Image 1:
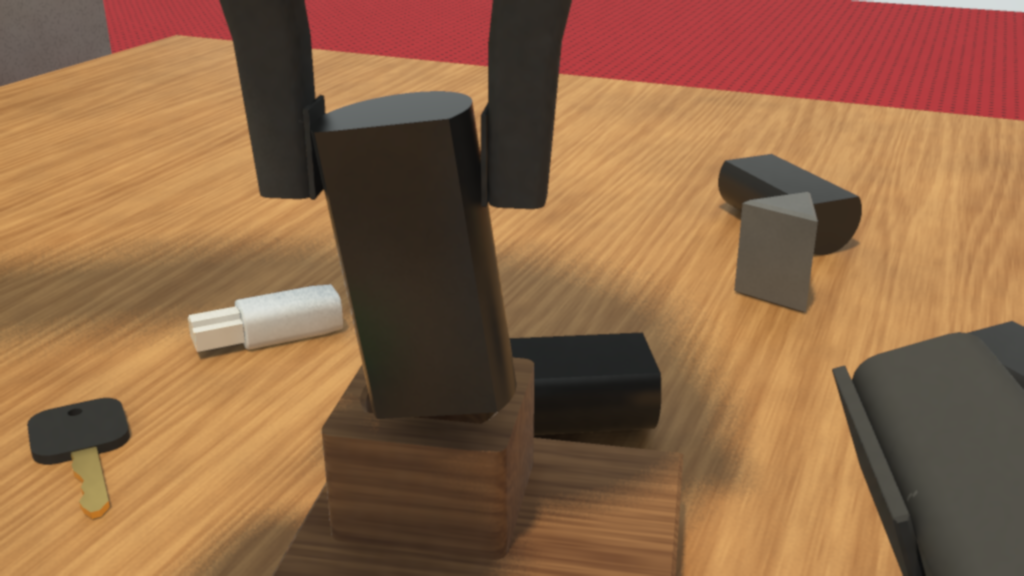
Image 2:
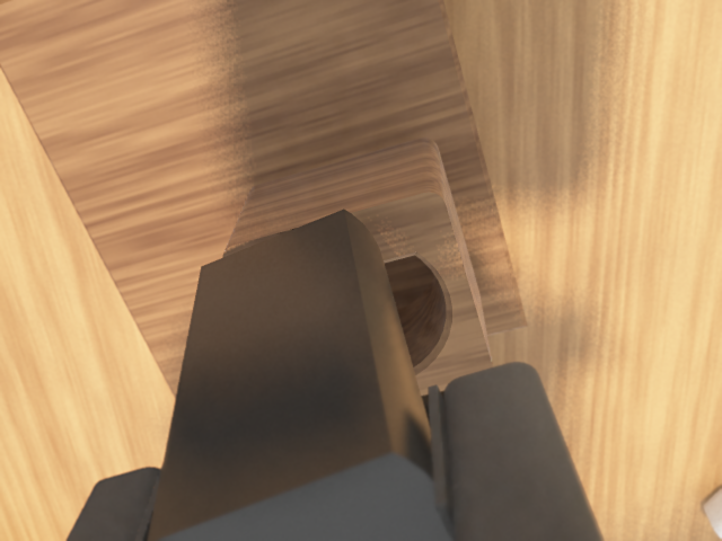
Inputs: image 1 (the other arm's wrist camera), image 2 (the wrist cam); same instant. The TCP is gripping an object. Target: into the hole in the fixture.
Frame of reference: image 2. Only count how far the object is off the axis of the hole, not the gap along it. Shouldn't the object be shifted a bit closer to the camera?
No
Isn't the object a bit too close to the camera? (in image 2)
Yes
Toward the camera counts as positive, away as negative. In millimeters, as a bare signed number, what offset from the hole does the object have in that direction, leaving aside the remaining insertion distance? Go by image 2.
10.0
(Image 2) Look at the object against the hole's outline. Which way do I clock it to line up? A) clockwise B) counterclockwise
A
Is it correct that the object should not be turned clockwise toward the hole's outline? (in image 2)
No
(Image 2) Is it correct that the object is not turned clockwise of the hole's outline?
Yes
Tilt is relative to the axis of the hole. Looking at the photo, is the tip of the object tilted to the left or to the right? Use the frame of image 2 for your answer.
To the left.
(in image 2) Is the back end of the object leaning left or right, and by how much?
Right, 7°
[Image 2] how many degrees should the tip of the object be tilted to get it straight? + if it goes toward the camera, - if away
+3°
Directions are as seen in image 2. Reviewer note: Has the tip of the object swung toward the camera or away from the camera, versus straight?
The tip has swung 3° away from the camera.
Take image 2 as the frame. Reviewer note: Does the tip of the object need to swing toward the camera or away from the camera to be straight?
The tip needs to swing 3° toward the camera.
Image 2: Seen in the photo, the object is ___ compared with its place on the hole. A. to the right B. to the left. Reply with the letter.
B
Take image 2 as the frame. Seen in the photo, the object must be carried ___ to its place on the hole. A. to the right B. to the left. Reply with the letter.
A
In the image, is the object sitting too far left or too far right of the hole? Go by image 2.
Left
